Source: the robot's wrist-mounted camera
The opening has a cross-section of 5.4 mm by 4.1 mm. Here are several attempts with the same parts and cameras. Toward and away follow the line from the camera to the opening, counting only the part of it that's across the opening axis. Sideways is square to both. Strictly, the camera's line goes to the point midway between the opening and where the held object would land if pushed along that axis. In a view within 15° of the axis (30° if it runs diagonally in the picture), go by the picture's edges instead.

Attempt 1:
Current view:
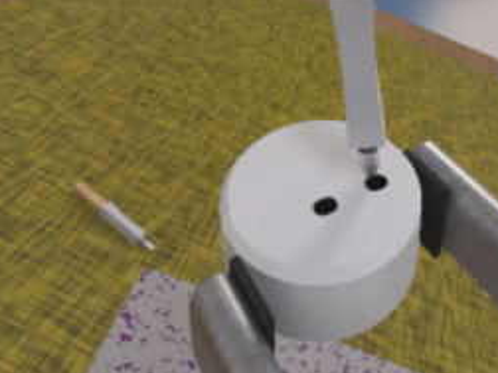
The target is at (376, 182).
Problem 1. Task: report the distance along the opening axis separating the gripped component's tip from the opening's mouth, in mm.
1 mm

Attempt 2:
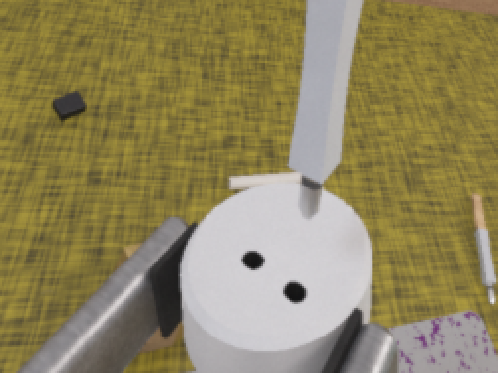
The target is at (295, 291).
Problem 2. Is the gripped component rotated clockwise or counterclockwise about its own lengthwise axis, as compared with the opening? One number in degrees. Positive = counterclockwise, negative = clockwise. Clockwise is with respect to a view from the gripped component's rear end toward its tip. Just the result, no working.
7.9
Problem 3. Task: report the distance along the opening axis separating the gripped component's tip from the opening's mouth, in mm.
21 mm

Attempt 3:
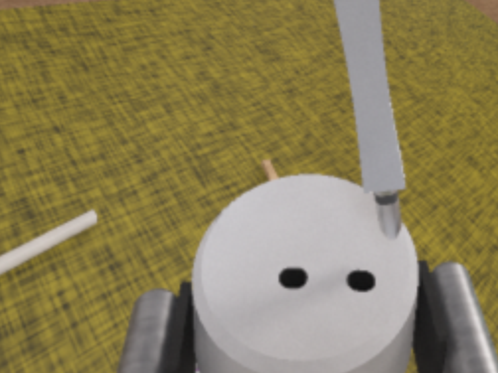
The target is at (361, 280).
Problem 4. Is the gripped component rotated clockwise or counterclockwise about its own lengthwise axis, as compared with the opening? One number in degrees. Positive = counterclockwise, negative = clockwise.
0.0
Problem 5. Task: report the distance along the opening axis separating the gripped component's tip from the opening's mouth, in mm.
5 mm

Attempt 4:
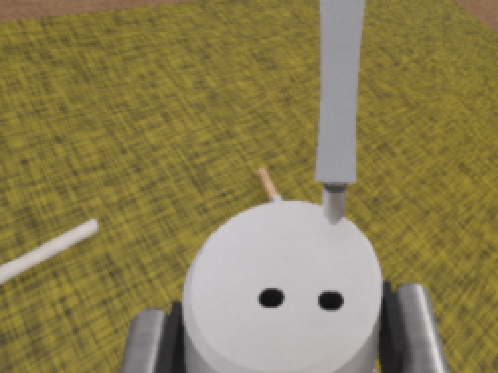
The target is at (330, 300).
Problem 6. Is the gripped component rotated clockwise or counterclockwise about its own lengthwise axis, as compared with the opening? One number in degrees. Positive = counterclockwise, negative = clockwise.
0.0
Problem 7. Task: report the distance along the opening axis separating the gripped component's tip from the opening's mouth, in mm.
22 mm

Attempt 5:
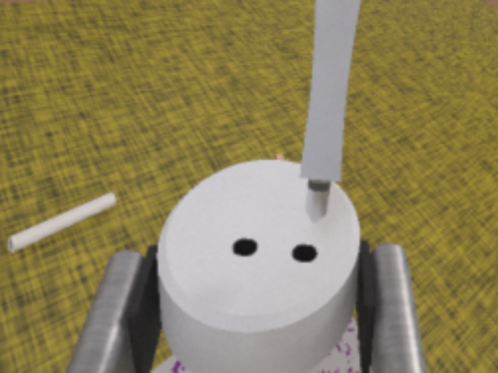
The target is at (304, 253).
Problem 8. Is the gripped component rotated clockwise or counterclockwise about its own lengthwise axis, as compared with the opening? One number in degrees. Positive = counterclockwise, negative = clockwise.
3.8
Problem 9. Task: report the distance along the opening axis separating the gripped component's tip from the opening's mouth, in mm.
10 mm

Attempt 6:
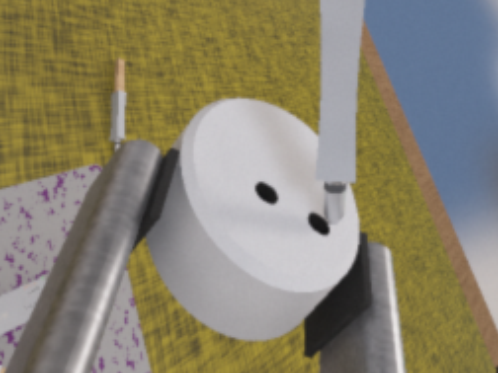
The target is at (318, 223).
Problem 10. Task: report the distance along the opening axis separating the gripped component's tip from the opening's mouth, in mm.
2 mm

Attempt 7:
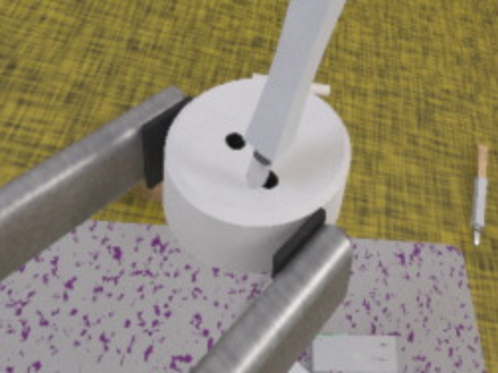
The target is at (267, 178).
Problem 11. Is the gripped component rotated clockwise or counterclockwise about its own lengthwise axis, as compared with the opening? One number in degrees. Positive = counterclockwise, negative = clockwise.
15.9
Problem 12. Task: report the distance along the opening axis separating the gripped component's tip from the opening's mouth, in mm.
1 mm

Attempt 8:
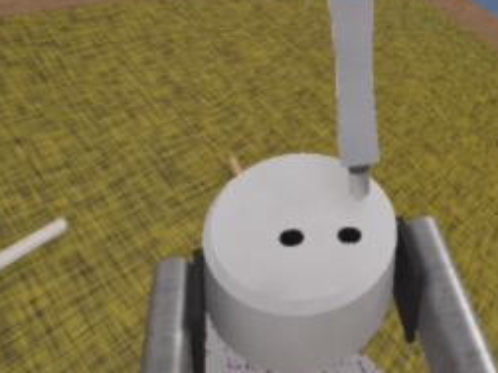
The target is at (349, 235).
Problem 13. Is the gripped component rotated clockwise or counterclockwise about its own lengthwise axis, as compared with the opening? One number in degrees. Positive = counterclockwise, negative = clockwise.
2.4
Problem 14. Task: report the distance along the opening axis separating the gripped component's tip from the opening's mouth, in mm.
12 mm
